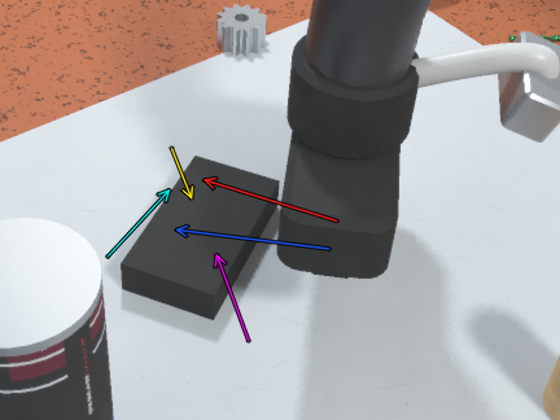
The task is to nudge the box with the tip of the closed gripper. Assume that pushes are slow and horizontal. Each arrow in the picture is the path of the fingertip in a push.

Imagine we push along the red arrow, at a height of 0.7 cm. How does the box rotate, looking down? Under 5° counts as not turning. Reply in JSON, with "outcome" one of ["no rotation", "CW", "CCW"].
{"outcome": "CCW"}
